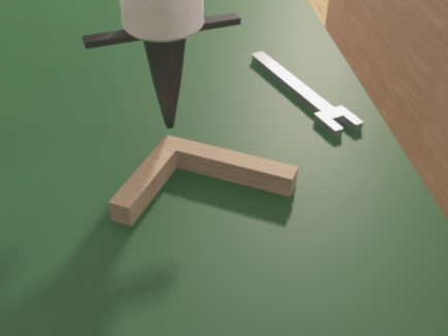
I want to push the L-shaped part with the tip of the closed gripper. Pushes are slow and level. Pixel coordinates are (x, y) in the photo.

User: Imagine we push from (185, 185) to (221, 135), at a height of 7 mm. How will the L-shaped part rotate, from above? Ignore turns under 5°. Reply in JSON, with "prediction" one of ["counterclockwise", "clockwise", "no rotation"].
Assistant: {"prediction": "no rotation"}
